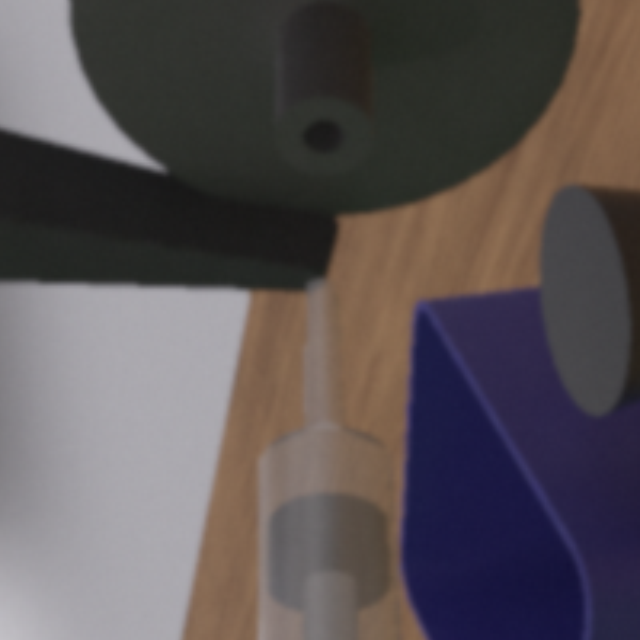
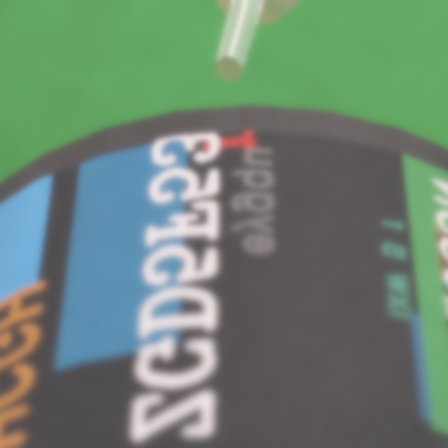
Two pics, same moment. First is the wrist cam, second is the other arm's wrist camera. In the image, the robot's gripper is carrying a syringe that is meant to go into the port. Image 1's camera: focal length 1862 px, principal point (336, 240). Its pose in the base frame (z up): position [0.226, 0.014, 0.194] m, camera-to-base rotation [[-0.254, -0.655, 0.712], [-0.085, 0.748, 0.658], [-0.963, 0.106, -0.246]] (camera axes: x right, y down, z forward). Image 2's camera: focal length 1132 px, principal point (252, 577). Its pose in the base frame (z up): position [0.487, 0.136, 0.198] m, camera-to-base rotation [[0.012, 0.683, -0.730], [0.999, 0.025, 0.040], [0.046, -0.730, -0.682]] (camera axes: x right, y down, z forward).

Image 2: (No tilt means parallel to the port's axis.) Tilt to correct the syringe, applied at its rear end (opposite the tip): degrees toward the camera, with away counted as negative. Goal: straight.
2°
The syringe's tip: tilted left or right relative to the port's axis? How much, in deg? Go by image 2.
left, 9 deg
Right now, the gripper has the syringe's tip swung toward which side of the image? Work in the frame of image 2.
Left
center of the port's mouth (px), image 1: (324, 136)
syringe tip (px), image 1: (322, 288)
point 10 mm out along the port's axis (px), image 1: (323, 195)
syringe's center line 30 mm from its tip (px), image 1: (328, 558)
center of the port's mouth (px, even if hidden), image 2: (252, 234)
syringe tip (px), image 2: (228, 68)
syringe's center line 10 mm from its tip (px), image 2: (241, 21)
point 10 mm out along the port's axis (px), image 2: (252, 170)
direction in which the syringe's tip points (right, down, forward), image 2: [-0.15, 0.81, -0.56]
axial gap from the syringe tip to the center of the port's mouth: 27 mm
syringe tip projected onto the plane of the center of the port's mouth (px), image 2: (225, 232)
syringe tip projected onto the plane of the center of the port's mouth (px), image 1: (323, 116)
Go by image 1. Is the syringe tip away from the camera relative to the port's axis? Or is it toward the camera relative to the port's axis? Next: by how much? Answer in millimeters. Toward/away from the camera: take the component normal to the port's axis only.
toward, 3 mm
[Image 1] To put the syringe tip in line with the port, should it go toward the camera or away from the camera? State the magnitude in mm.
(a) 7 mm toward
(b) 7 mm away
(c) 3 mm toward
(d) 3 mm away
d
